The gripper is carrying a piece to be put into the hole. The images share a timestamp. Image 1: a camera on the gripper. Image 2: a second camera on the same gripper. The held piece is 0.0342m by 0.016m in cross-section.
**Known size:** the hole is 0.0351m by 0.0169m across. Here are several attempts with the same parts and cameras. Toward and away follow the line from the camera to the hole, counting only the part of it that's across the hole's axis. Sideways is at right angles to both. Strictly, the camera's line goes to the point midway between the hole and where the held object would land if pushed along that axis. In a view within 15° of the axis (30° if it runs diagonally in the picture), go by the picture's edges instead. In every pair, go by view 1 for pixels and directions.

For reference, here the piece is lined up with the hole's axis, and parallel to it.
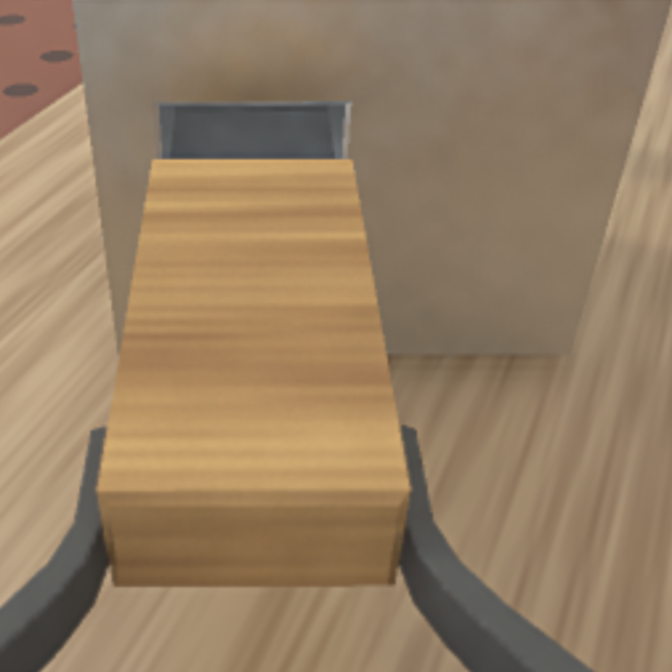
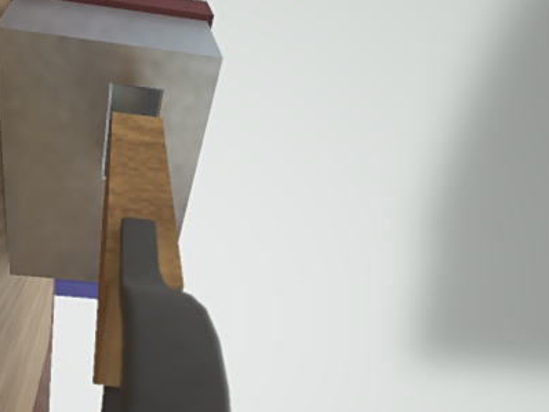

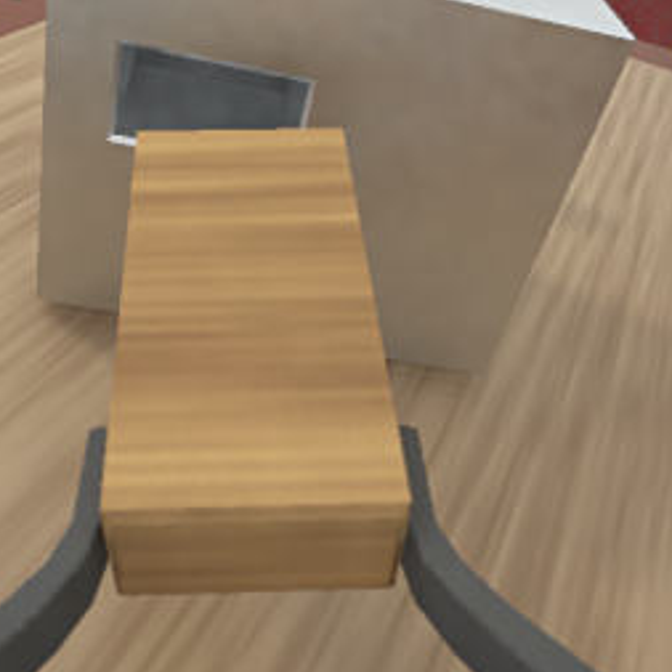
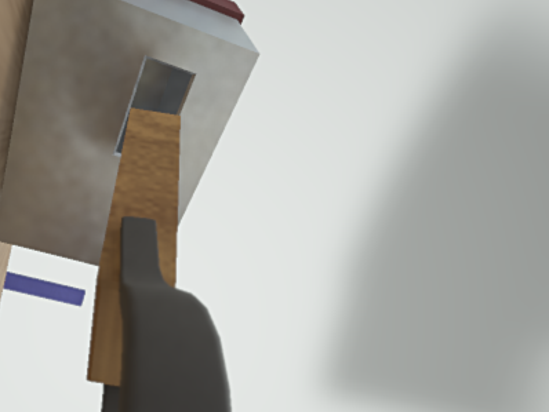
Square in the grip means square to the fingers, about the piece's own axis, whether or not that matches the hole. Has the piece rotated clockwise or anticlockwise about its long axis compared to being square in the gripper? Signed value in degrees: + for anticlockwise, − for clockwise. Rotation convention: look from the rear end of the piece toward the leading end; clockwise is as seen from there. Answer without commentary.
0

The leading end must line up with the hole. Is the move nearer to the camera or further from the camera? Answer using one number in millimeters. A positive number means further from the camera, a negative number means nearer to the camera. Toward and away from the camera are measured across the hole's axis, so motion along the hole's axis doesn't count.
-0.9

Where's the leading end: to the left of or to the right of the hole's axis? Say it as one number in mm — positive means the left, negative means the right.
-6.4
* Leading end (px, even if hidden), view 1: (240, 170)
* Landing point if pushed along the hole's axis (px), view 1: (242, 119)
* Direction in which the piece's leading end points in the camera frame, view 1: [-0.03, -0.77, 0.64]
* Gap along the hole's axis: 21.9 mm

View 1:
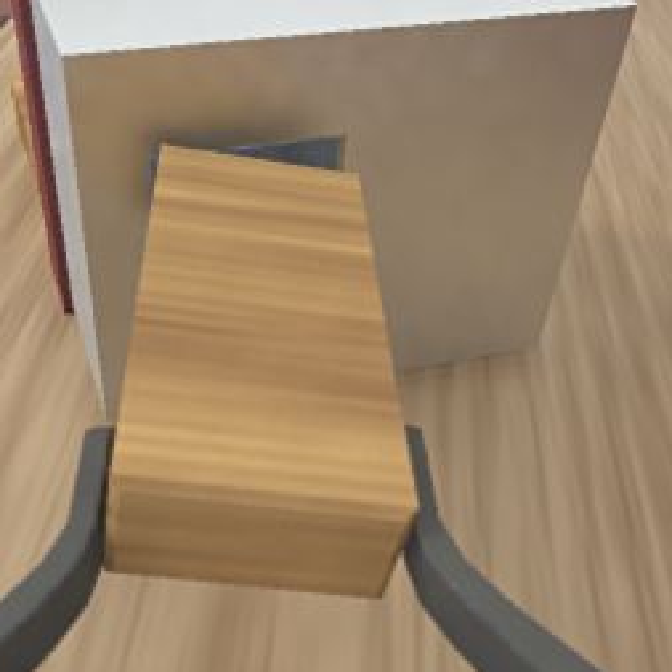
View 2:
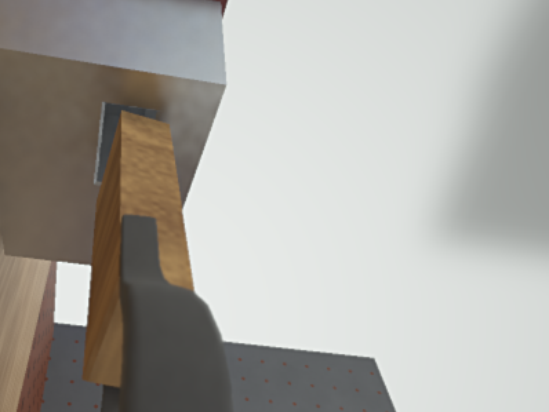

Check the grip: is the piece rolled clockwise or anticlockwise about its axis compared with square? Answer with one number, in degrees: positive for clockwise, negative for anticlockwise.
9

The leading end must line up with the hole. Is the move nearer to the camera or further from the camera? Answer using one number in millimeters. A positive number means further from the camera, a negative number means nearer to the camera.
2.7
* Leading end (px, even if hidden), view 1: (253, 199)
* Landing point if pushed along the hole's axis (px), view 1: (243, 182)
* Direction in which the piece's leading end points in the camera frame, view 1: [0.00, -0.71, 0.71]
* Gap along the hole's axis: 6.6 mm
